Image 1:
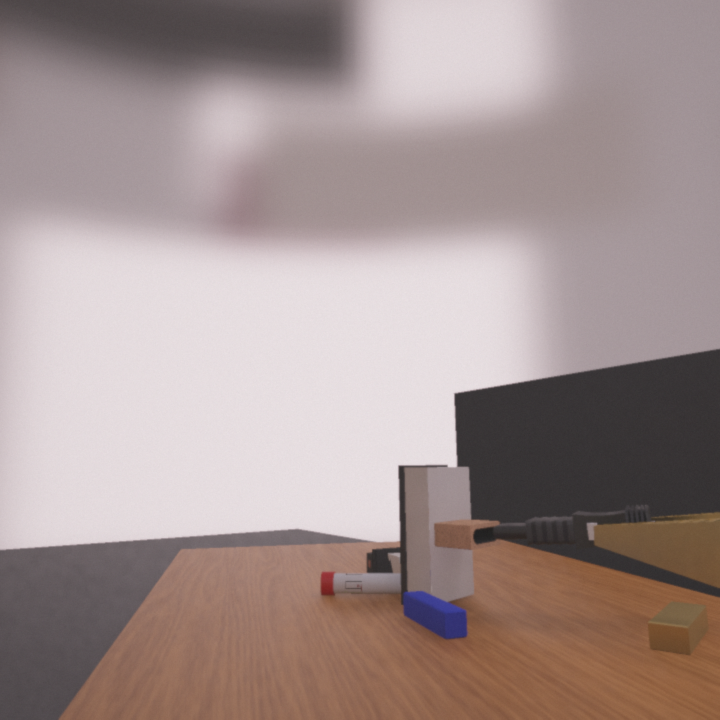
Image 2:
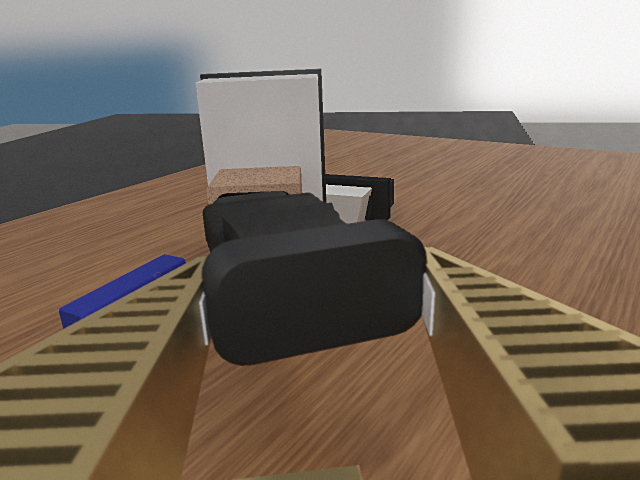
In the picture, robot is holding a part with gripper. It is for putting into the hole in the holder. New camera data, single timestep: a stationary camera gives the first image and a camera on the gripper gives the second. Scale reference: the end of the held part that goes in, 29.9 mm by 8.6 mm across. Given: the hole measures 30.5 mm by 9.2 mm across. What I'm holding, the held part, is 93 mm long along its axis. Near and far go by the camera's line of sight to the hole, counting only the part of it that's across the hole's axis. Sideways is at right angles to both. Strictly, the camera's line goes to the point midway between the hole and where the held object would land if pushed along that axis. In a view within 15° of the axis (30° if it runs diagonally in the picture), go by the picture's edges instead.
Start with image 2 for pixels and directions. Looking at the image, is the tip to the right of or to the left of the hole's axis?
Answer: Left
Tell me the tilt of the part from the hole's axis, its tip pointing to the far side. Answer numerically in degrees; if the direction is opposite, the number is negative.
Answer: 9.7
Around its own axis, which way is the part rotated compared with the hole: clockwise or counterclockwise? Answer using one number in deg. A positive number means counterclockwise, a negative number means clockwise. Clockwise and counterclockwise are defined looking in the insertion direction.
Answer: 0.0
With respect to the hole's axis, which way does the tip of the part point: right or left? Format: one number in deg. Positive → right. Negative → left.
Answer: -14.3
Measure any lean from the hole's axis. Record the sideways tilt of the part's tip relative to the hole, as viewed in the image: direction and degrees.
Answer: Left, 14.3°
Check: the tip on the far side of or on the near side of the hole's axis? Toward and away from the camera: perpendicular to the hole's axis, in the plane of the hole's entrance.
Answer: Near side
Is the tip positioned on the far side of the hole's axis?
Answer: No
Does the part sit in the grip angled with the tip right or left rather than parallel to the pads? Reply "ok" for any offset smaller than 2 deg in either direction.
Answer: Left
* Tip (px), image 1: [498, 531]
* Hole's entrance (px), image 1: [485, 535]
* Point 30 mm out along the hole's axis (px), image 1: [526, 538]
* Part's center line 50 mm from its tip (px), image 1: [577, 529]
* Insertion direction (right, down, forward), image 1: [-0.73, 0.13, 0.67]
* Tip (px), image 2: [250, 204]
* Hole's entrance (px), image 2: [254, 204]
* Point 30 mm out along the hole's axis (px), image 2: [245, 230]
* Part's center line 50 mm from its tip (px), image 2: [281, 243]
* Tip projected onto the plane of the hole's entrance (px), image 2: [253, 196]
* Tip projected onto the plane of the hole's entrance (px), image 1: [485, 530]
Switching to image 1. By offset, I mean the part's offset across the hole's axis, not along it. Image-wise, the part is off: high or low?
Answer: High
